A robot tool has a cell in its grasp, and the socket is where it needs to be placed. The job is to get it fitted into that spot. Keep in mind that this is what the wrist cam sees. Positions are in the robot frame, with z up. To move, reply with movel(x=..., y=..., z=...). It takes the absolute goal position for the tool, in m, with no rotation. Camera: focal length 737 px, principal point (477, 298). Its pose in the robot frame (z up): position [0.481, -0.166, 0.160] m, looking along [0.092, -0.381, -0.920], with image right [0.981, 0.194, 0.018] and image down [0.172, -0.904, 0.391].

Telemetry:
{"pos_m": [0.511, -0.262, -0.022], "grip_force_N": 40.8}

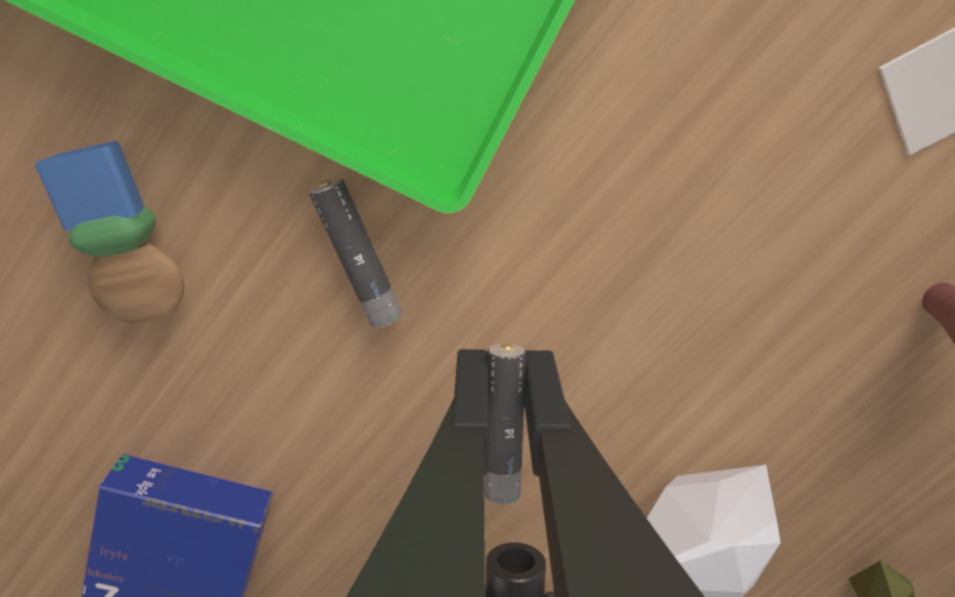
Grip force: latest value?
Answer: 40.8 N
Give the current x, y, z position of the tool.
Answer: [0.511, -0.262, -0.022]
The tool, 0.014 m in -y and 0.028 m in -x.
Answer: movel(x=0.483, y=-0.276, z=-0.022)
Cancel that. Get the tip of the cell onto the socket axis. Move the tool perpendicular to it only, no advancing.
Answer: movel(x=0.515, y=-0.261, z=-0.018)
